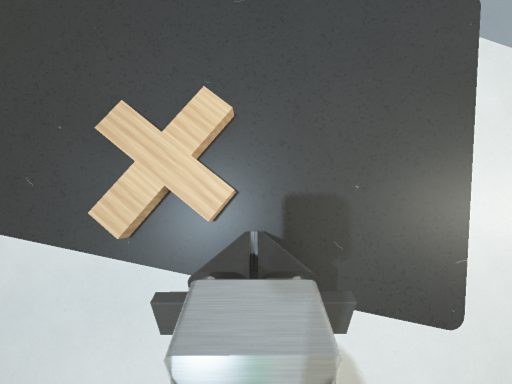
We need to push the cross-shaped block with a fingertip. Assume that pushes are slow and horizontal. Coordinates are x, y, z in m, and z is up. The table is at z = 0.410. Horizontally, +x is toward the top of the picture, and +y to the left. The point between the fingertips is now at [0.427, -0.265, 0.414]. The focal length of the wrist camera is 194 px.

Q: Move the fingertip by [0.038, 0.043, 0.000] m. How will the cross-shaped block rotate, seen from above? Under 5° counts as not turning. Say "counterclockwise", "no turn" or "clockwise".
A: no turn
